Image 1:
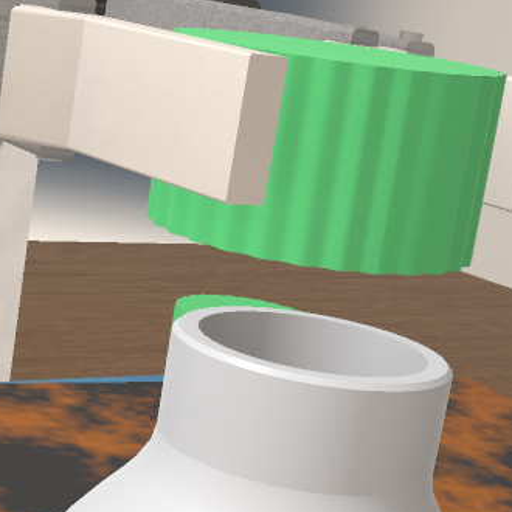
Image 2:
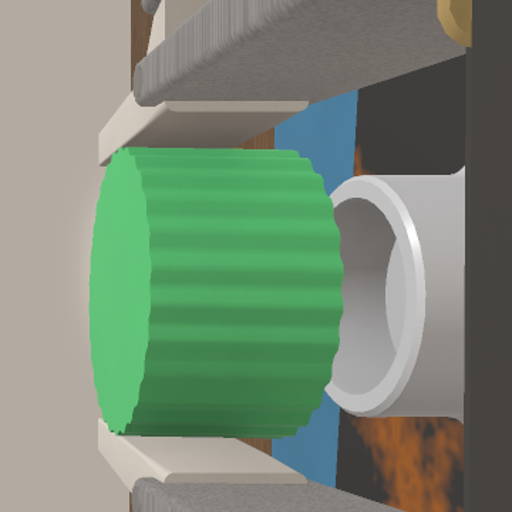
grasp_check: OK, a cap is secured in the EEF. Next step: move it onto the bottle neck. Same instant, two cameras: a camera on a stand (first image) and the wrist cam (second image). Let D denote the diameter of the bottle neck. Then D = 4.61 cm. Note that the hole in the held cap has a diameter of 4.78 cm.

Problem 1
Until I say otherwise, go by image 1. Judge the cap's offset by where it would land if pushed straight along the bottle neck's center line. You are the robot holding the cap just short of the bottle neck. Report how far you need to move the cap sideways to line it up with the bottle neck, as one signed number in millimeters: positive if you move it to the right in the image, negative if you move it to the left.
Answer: +3.8 mm

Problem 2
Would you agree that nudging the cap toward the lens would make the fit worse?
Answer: No

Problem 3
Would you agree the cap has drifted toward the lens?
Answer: No
